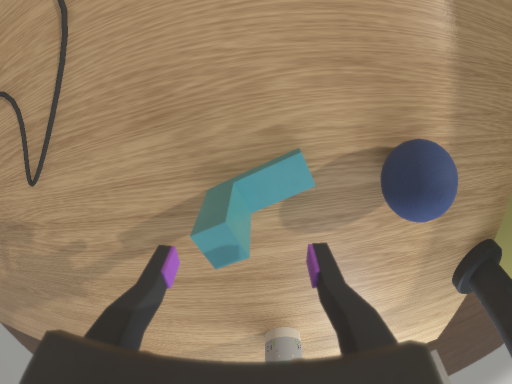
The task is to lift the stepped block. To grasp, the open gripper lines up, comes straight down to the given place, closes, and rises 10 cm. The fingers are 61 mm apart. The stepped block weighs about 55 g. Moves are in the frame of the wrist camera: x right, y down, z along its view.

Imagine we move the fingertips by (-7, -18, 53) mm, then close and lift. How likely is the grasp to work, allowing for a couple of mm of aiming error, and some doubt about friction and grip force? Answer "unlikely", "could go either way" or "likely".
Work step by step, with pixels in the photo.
Open fingertips: (191, 209) and (281, 207)
Their height above the table: 33 mm
Way in: clear.
The fingers overlap it by 29 mm from their tips.
Width at the pads: 27 mm
Once gripped, the pads press on it about 10° from head-on.
Weight: about 55 g
Center of mass: (239, 208), 14 mm horizontally from the middle of where it's gripped
The pads can hold that.
Answer: likely

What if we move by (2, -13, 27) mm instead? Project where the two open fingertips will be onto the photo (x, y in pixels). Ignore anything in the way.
(194, 221) and (300, 219)

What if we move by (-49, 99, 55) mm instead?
(152, 345) and (223, 352)

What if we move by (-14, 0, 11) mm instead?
(159, 247) and (274, 247)

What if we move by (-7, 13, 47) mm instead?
(189, 255) and (280, 255)
